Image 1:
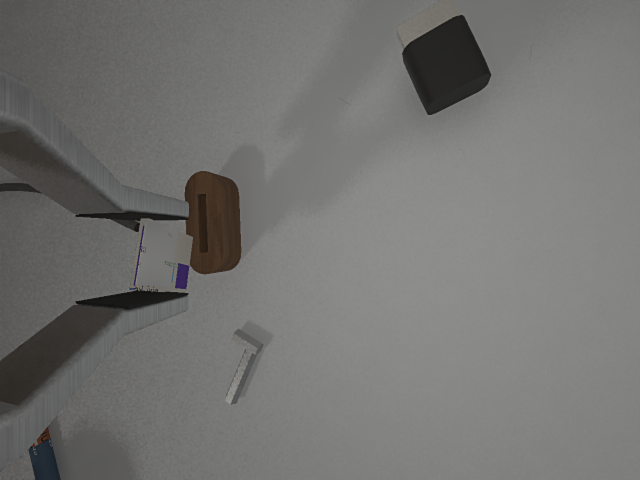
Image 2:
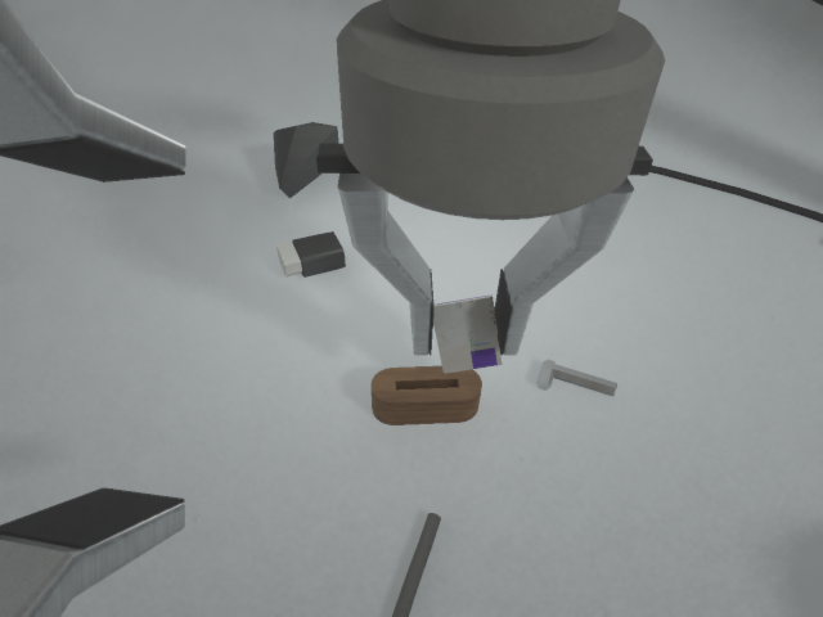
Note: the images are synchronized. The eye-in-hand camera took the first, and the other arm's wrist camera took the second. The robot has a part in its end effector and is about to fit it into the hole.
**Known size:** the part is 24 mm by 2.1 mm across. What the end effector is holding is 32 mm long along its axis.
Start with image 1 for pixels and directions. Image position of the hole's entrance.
[202, 223]
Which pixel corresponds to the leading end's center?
[187, 265]
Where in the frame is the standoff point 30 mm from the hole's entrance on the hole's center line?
[147, 219]
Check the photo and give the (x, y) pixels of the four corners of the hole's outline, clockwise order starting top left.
[197, 194], [205, 193], [207, 252], [199, 252]
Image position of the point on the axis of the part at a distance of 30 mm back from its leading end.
[141, 253]
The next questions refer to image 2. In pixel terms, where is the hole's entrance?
[427, 384]
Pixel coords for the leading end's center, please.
[472, 368]
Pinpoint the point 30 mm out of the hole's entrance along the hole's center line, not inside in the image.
[430, 333]
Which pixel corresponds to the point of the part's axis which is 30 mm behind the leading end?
[461, 305]
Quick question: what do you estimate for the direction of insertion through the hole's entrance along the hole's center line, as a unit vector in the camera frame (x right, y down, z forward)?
[-0.02, 0.74, 0.67]
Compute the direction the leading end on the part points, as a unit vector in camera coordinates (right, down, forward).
[0.19, 0.85, 0.49]
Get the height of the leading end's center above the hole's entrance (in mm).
9.8 mm
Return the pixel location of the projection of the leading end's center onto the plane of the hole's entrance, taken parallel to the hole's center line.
[470, 383]
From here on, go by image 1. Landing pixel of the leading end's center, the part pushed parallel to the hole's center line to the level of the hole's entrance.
[202, 263]
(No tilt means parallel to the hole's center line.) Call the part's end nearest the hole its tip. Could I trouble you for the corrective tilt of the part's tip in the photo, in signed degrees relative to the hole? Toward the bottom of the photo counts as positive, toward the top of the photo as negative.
-11°
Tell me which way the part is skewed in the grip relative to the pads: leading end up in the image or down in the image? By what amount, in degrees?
Down, 12°
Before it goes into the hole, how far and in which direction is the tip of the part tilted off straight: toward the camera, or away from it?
13° away from the camera
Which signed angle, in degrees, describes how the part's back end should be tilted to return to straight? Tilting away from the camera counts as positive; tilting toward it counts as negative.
+13°
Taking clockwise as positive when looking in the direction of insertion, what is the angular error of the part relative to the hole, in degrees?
3°
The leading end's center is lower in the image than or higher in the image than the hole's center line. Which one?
Lower
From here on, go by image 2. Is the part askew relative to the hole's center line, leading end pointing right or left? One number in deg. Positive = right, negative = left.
13
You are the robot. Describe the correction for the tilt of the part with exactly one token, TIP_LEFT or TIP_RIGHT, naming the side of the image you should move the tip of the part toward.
TIP_LEFT
